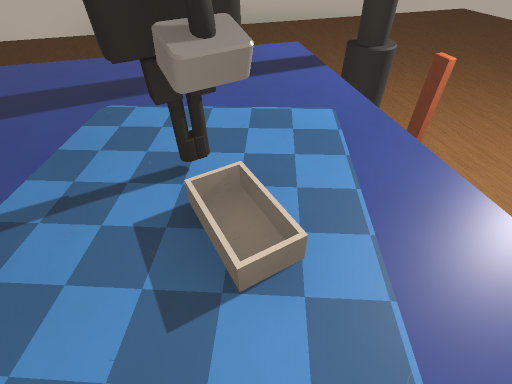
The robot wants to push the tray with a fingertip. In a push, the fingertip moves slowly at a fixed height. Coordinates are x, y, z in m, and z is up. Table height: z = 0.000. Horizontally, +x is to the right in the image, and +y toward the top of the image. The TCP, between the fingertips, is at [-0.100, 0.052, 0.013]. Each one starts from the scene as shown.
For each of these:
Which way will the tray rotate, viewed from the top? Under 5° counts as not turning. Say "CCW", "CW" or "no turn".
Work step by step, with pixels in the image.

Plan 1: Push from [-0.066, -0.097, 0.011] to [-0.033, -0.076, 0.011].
Center of mass: [240, 219]
Path: [213, 302] to [269, 270]
Looking along the push, its line passes 0.049 m right of the center of mass.
Pushing on the right turns it counterclockwise.
Answer: CCW

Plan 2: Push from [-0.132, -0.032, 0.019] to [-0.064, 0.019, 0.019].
Center of mass: [240, 219]
Path: [133, 214] to [230, 170]
Looking along the push, its line passes 0.046 m left of the center of mass.
Pushing on the left turns it clockwise.
Answer: CW

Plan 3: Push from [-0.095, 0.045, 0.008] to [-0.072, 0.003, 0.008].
Center of mass: [240, 219]
Path: [200, 162] to [220, 191]
The line of the push goes through the center of mass.
That leaves almost no lever to turn it.
Answer: no turn

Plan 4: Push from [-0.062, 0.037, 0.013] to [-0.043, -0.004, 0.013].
Center of mass: [240, 219]
Path: [233, 163] to [253, 192]
Looking along the push, its line passes 0.020 m left of the center of mass.
Pushing on the left turns it clockwise.
Answer: CW

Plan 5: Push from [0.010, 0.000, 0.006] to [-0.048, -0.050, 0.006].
Center of mass: [240, 219]
Path: [315, 194] to [247, 242]
Looking along the push, its line passes 0.018 m left of the center of mass.
Pushing on the left turns it clockwise.
Answer: CW

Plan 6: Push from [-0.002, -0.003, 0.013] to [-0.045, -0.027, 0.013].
Center of mass: [240, 219]
Path: [303, 190] to [251, 212]
Looking along the push, its line passes 0.001 m left of the center of mass.
That leaves almost no lever to turn it.
Answer: no turn
